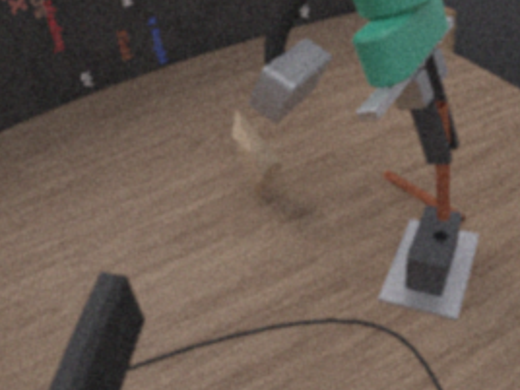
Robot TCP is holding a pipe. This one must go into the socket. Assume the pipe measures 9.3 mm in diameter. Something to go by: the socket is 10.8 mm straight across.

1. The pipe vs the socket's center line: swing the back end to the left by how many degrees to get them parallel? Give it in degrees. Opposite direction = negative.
-6
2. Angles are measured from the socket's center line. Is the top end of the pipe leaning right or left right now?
Left
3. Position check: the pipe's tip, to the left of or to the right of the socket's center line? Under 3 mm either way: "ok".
ok
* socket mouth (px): (440, 236)
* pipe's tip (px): (443, 216)
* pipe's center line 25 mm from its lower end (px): (443, 188)
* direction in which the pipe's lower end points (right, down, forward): [0.13, 0.75, 0.65]
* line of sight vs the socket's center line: 45 deg
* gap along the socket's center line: 17.7 mm
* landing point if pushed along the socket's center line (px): (441, 234)
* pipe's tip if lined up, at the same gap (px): (442, 217)
